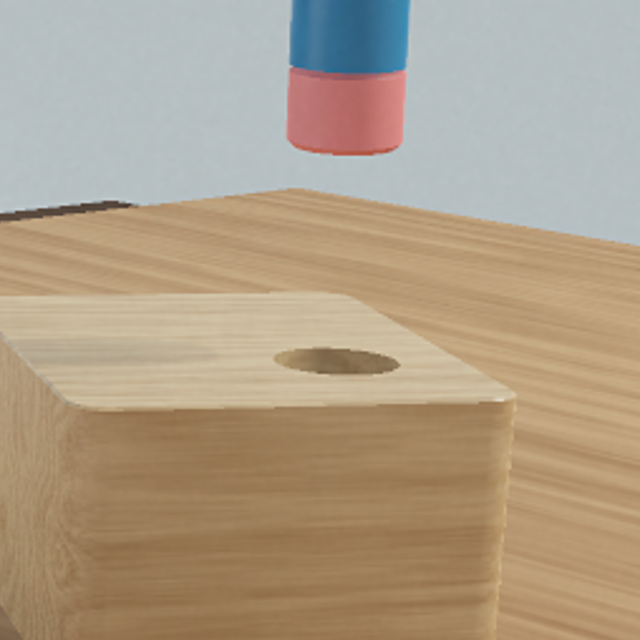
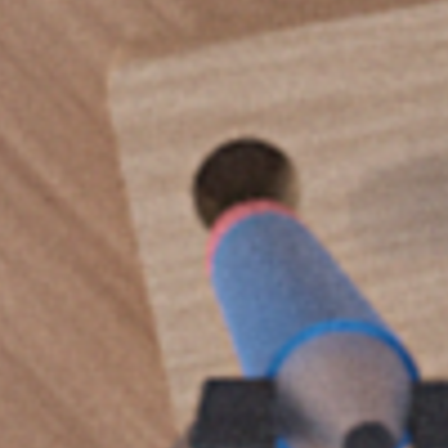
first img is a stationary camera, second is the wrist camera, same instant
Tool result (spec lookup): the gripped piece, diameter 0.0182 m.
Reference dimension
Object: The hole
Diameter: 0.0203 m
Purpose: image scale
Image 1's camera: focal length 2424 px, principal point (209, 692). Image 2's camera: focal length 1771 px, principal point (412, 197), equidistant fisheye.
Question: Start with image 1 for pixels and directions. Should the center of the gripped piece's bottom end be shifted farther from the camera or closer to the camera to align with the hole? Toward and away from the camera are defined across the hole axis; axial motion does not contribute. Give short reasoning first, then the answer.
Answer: Leading end at (343, 146), hole at (336, 361)
Gap along the axis ≈ 33.2 mm
Pushed straight in, it lands at (331, 355)
Its miss has a component of 6.1 px farther from the camera
Scale that way ≈ 1.3 px/mm
Offset = 6.1 / 1.3 = 4.7 mm
Answer: closer
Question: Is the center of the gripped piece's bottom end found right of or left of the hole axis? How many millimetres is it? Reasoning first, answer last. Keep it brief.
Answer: Leading end at (343, 146), hole at (336, 361)
Gap along the axis ≈ 33.2 mm
Pushed straight in, it lands at (331, 355)
Its miss has a component of 5.4 px left
Scale that way ≈ 6.26 px/mm
Offset = 5.4 / 6.26 = 0.9 mm
Answer: left, 0.9 mm
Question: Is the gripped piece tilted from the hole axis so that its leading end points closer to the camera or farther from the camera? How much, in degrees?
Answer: farther, 3°
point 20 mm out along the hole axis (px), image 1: (344, 235)
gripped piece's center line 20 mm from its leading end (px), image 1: (350, 14)
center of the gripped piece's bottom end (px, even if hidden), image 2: (260, 256)
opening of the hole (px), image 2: (246, 192)
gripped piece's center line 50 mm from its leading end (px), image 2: (293, 314)
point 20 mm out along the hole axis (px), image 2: (254, 212)
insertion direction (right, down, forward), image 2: [-0.15, -0.18, 0.97]
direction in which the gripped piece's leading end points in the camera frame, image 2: [-0.17, -0.13, 0.98]
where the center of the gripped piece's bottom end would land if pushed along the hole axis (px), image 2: (247, 218)
